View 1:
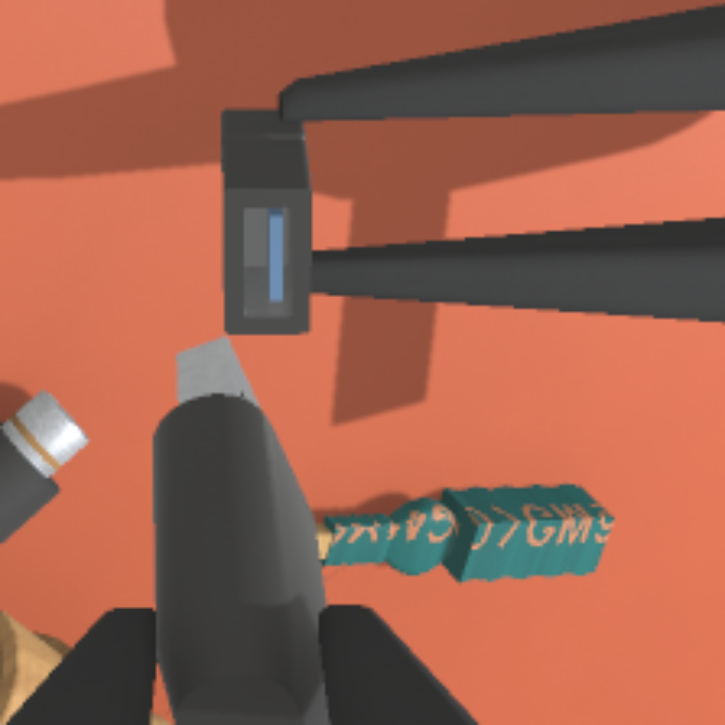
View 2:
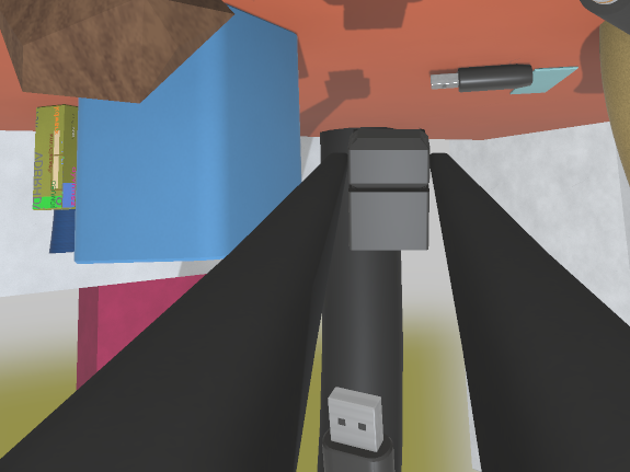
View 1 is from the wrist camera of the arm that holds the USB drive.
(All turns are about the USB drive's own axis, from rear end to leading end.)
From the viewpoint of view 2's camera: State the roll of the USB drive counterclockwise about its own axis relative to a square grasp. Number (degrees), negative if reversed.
-21
